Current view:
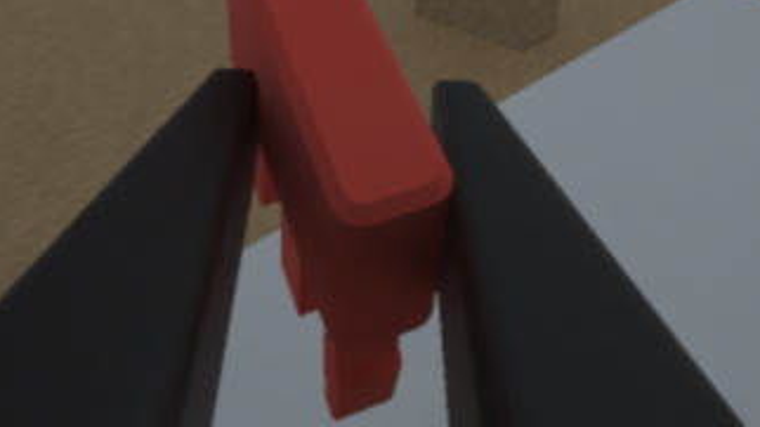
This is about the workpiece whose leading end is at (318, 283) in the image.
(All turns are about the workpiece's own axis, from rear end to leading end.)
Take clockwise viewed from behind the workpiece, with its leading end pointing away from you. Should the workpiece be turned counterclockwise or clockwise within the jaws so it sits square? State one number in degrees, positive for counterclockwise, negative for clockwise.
-23
